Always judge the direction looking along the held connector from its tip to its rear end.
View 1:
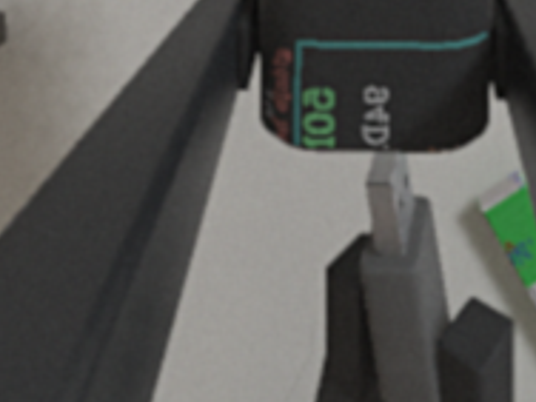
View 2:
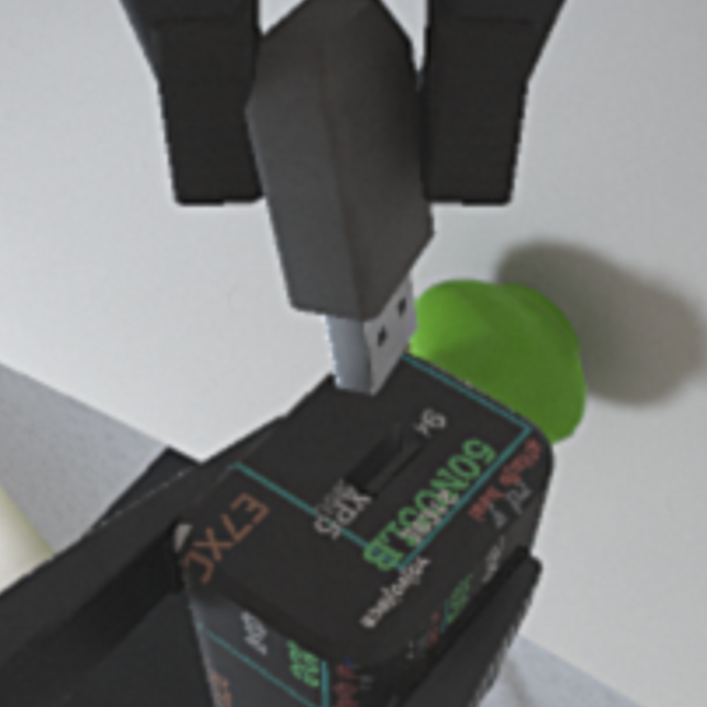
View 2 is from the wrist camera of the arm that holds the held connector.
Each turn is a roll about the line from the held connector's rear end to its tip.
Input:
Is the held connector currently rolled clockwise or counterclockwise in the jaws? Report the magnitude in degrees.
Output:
counterclockwise, 25°
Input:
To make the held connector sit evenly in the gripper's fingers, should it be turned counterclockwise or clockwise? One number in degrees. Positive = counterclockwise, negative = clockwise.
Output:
-25
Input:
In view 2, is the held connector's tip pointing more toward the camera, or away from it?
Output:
away
